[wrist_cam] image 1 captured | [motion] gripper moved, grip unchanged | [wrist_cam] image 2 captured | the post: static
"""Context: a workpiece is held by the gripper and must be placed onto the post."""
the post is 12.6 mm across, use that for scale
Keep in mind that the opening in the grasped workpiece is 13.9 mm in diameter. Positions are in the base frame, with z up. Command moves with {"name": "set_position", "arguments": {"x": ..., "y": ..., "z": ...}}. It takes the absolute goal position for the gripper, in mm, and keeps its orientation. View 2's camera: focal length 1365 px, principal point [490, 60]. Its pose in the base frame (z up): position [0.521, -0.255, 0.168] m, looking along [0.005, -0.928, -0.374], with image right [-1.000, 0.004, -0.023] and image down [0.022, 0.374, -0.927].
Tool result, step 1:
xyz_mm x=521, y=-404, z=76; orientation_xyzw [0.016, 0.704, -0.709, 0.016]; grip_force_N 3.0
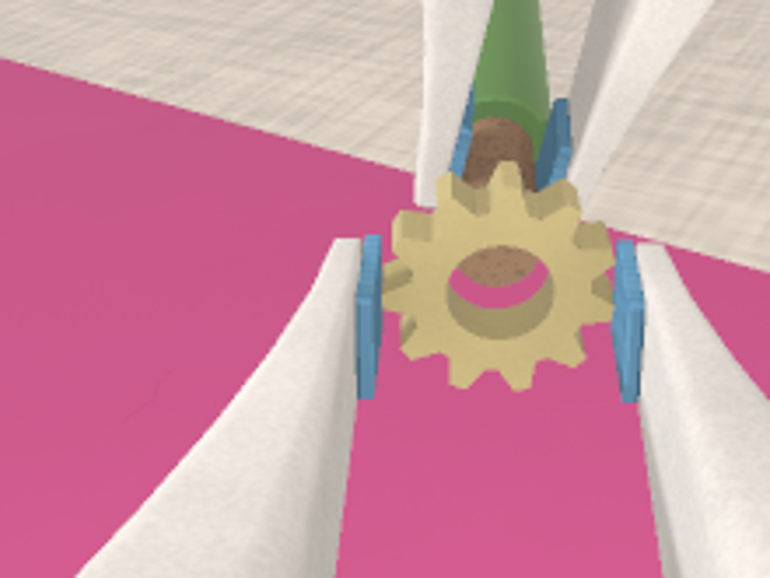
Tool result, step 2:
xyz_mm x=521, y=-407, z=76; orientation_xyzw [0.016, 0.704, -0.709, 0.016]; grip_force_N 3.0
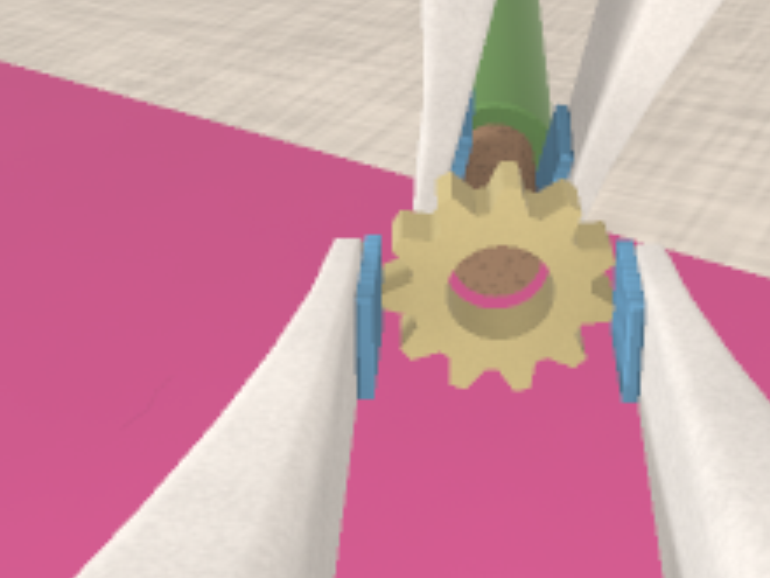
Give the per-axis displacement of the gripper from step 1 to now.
x=0, y=-3, z=0
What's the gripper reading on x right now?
521
